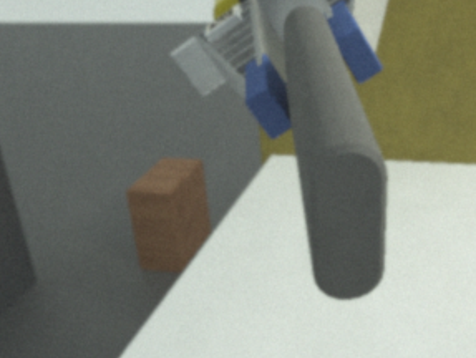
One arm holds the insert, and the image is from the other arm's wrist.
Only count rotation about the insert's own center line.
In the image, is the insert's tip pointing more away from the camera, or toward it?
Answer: Toward
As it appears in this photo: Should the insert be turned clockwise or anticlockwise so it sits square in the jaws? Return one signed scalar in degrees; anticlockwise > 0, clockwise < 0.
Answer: 30
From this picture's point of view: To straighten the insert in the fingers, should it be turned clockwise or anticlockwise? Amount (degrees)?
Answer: Anticlockwise, 30°
